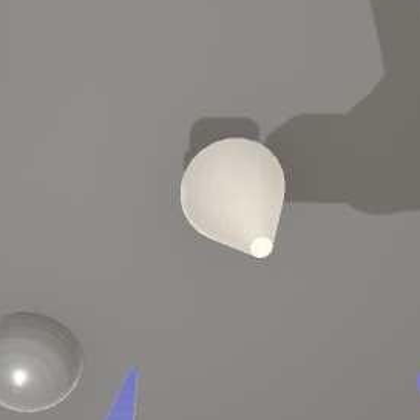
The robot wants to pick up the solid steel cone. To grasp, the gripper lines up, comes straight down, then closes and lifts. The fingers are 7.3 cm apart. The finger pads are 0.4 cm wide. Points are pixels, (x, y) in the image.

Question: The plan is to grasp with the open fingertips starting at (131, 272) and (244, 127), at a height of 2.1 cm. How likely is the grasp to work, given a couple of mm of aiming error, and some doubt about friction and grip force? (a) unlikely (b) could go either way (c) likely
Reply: a
